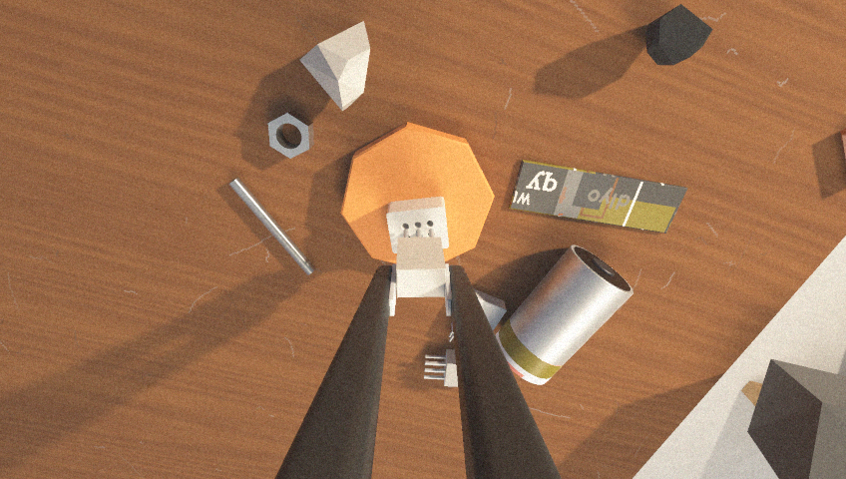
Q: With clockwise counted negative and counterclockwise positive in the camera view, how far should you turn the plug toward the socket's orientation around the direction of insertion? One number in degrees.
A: +7°
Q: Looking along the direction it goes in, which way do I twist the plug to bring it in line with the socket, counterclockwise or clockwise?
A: Twist it 7° counterclockwise.
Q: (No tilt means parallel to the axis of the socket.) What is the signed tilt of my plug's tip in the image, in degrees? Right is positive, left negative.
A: -2°
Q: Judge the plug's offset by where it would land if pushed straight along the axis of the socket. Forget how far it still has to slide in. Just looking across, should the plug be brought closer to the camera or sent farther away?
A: closer
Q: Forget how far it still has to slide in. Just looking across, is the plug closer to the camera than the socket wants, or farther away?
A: farther away
